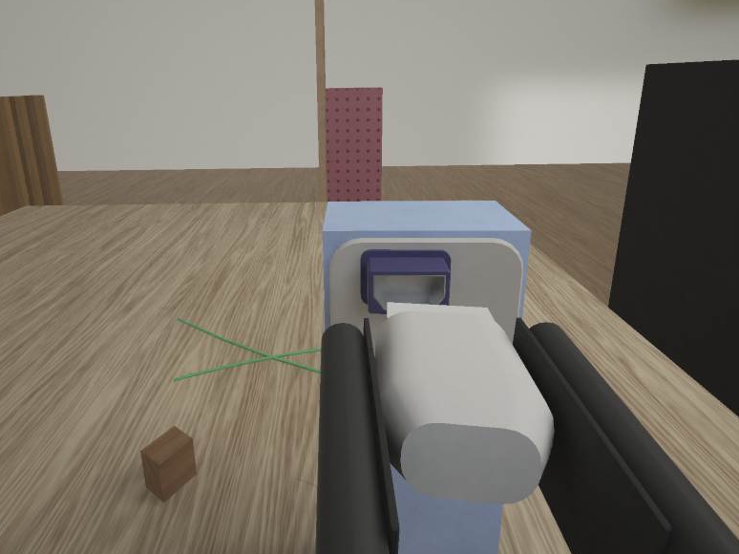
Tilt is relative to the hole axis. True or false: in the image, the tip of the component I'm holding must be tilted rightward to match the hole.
False
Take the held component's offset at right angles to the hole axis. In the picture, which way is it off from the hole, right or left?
right
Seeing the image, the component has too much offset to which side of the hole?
The right
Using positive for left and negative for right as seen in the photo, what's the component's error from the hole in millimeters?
-3 mm
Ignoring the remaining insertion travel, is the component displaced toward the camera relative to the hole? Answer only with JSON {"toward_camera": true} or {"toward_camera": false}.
{"toward_camera": true}
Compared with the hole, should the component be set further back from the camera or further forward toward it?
Further back
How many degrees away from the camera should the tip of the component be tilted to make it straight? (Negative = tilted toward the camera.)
-7°
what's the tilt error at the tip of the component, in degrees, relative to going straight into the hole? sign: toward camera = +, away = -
-7°
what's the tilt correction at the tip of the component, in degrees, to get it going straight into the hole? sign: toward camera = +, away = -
+7°
